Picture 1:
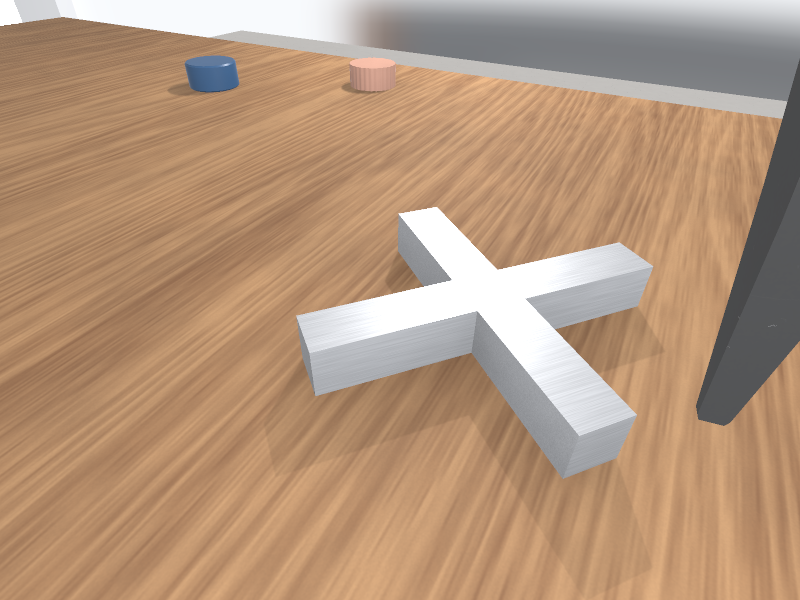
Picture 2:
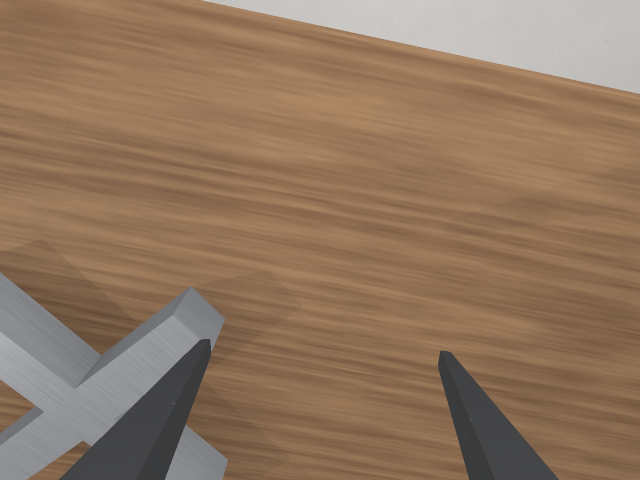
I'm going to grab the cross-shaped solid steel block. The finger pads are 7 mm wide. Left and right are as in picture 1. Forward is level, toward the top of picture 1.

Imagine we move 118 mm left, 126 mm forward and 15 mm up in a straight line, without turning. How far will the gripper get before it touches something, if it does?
All the way
